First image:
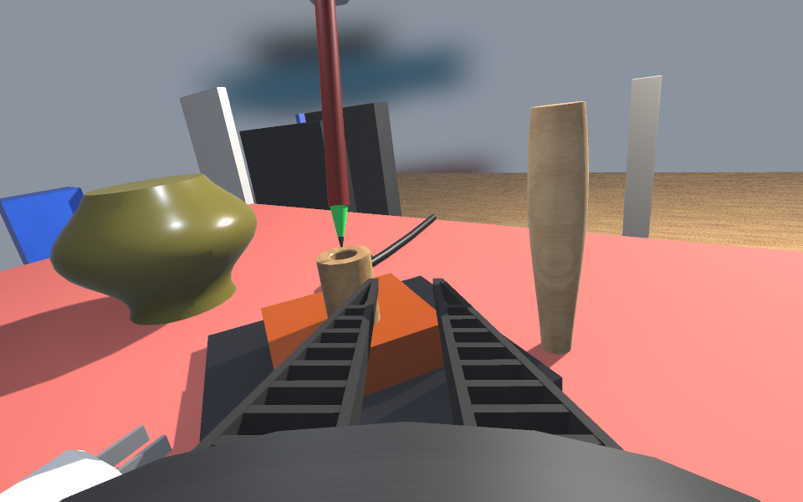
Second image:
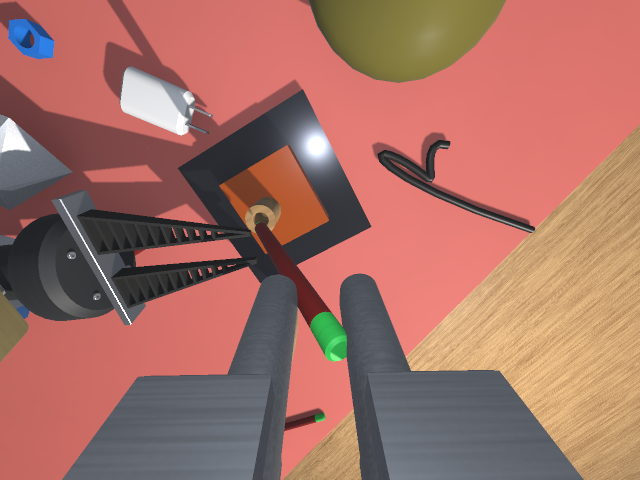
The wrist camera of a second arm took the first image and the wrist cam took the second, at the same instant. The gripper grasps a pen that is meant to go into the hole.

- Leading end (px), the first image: (341, 247)
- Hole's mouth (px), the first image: (343, 254)
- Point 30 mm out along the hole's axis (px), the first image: (329, 176)
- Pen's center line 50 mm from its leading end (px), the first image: (332, 116)
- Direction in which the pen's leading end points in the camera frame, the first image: [0.07, 1.00, -0.05]
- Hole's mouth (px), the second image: (260, 219)
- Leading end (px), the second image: (256, 222)
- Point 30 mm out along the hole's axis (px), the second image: (249, 234)
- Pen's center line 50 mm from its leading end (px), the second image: (273, 248)
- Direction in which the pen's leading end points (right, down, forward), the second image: [-0.38, -0.32, 0.87]
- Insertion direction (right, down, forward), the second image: [-0.01, -0.35, 0.94]
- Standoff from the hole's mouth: 3.5 mm
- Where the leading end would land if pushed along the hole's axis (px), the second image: (258, 220)
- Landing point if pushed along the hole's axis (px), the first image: (343, 255)
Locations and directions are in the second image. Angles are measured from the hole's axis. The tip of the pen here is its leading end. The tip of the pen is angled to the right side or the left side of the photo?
It is angled to the left side.
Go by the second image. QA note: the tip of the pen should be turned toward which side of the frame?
Right
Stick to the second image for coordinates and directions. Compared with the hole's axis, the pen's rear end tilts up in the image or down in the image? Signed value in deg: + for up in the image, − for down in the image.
0
